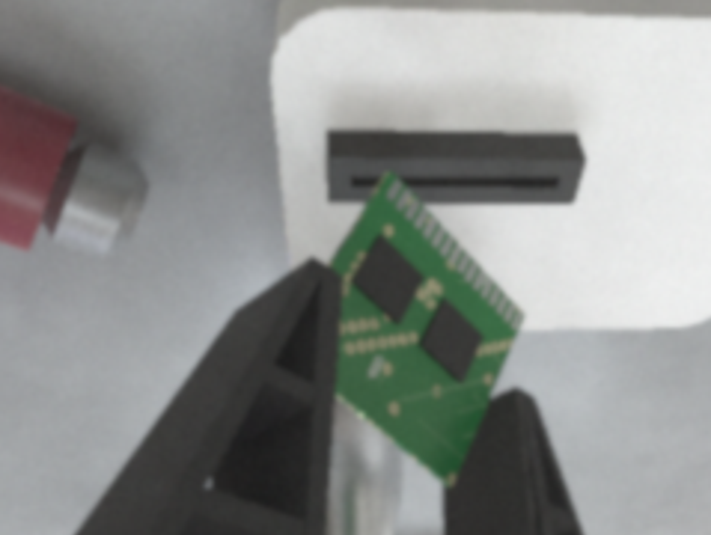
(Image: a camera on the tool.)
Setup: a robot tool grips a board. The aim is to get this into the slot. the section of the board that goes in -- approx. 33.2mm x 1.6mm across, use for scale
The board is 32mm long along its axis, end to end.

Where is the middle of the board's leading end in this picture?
(459, 247)
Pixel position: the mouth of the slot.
(456, 182)
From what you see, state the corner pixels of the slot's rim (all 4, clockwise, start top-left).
(350, 176), (560, 177), (557, 188), (350, 187)
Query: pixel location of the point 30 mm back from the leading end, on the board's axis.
(375, 409)
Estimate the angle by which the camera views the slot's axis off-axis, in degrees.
39°
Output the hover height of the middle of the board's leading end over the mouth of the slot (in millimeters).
11.3 mm
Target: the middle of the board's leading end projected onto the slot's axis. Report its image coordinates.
(464, 229)
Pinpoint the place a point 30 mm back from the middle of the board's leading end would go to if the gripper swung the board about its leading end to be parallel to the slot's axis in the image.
(485, 409)
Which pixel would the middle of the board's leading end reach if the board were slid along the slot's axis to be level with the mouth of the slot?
(452, 200)
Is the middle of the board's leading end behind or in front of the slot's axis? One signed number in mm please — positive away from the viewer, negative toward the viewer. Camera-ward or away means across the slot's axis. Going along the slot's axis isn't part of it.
+3.6
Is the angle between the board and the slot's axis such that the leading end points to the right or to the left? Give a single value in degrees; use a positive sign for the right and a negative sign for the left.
+29
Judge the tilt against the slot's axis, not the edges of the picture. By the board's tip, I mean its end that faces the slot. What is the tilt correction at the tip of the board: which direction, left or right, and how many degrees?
Left, 29°
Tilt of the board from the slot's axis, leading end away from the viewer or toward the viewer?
toward
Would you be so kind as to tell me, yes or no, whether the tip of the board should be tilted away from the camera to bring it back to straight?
Yes
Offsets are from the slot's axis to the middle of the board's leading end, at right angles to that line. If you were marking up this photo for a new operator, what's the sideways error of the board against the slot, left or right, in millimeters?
Left, 1.1 mm
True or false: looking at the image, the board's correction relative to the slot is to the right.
True
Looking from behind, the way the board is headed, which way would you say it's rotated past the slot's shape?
Clockwise.
